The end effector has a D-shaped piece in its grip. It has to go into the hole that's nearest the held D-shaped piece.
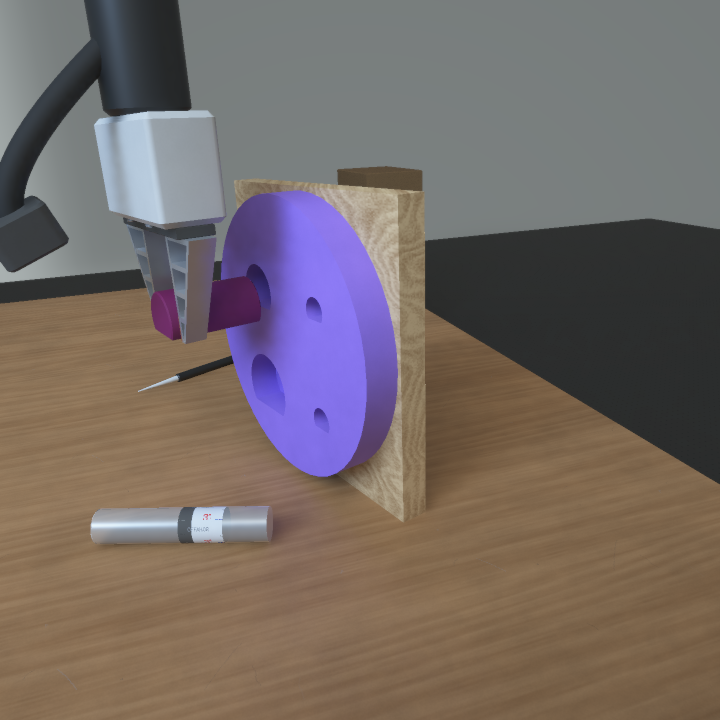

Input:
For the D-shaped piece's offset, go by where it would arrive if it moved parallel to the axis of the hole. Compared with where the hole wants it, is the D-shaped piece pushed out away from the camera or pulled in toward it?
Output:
Pulled in
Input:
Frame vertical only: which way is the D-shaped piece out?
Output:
Toward the bottom
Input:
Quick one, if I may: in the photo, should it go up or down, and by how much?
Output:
Up, 6 mm
